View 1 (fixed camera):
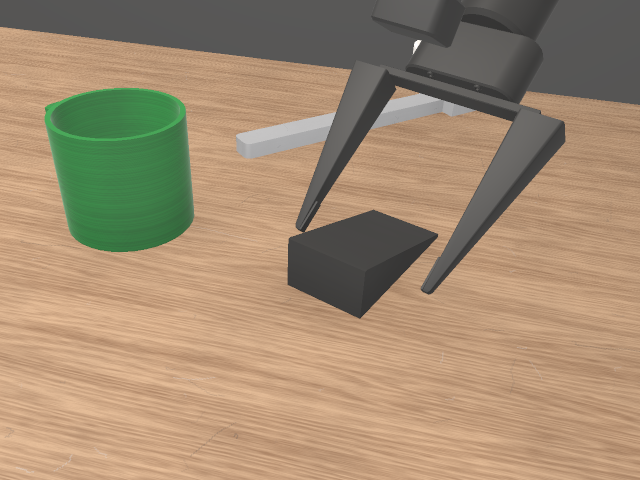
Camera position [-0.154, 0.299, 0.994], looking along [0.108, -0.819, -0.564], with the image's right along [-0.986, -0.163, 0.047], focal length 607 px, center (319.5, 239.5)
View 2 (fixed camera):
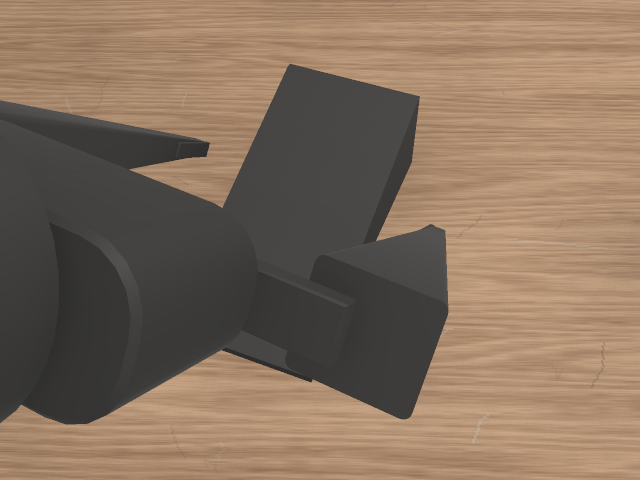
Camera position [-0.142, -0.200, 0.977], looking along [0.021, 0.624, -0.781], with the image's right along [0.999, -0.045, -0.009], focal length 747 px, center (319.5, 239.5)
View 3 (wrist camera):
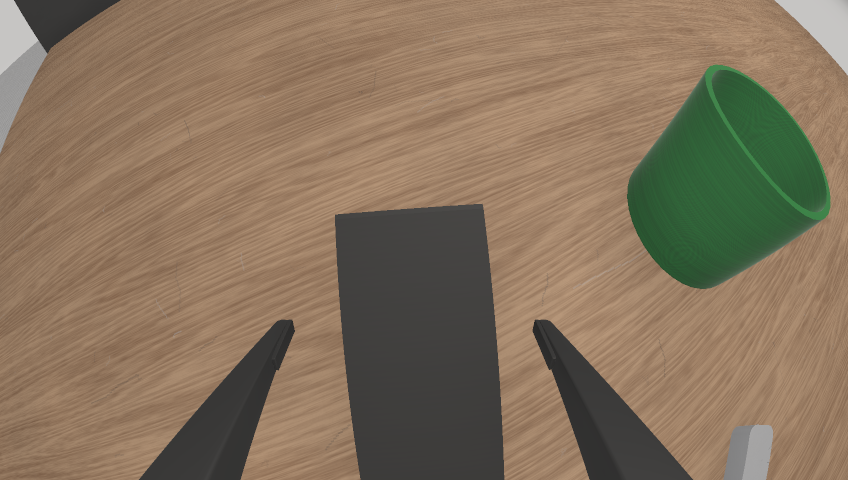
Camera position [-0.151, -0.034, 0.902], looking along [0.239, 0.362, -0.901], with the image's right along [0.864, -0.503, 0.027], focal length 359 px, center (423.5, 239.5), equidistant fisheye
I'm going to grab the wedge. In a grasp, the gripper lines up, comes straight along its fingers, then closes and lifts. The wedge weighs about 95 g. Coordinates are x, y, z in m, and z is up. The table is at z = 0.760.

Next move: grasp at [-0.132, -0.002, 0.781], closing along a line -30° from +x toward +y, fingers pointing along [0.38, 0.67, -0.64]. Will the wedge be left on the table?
No.
